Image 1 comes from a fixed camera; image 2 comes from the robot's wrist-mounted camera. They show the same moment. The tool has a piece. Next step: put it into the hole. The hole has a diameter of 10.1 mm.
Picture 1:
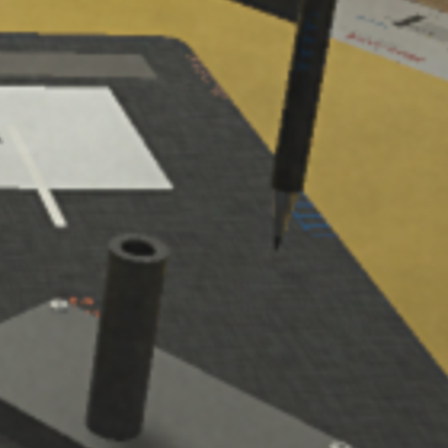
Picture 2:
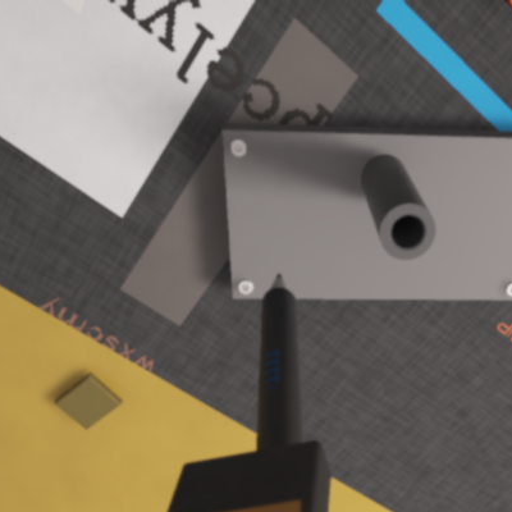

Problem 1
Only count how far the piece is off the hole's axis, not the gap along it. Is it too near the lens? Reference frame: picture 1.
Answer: Yes
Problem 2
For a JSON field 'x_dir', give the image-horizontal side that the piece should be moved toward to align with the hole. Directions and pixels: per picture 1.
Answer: left
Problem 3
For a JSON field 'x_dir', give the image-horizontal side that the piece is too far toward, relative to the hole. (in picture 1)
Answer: right
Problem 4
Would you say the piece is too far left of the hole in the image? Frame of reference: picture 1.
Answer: No
